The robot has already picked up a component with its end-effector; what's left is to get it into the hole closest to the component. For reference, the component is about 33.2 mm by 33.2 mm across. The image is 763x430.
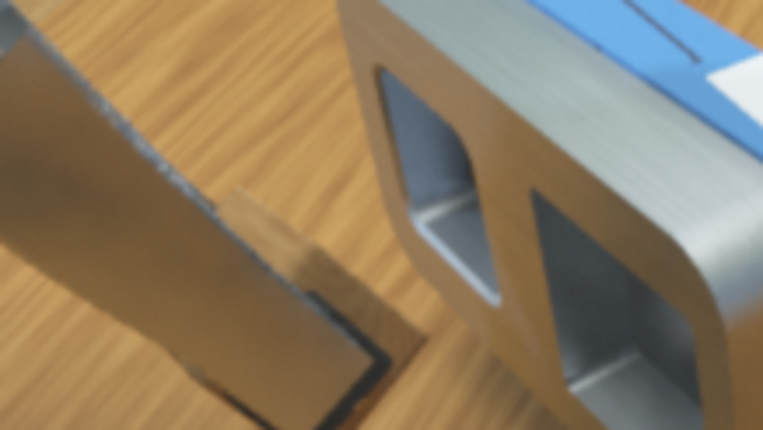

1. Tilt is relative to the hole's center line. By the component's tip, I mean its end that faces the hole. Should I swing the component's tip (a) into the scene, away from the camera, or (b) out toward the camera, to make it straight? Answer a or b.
a

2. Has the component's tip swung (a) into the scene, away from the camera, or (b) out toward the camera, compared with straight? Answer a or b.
b

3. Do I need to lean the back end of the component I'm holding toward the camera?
Yes.

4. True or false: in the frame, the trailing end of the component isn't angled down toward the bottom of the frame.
False

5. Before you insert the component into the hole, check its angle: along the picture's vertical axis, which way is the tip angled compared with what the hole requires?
Up

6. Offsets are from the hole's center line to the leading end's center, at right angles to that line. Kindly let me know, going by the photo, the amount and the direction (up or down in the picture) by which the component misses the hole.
Down, 4.8 mm

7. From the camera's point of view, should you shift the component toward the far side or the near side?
The far side

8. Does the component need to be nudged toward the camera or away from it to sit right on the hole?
Away from it
